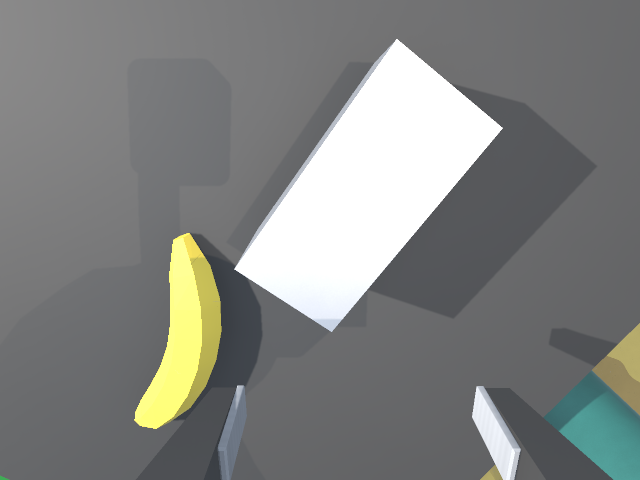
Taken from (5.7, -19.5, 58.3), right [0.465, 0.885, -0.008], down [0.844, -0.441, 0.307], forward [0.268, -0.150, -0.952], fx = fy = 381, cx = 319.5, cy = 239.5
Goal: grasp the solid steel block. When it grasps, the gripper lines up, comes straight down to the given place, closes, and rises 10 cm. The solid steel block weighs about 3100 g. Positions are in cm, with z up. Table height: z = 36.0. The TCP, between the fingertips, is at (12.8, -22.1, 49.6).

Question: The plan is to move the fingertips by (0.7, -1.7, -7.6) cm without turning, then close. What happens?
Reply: It slips out as the fingers close.
